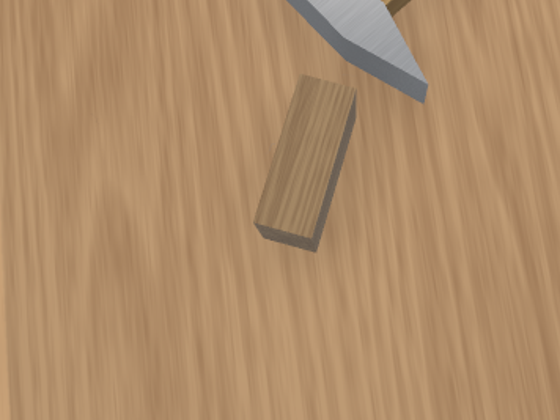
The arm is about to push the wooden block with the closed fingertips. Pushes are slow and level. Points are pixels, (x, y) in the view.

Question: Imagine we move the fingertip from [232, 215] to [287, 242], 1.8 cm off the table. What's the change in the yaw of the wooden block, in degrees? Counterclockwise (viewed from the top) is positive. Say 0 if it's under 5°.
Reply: 29
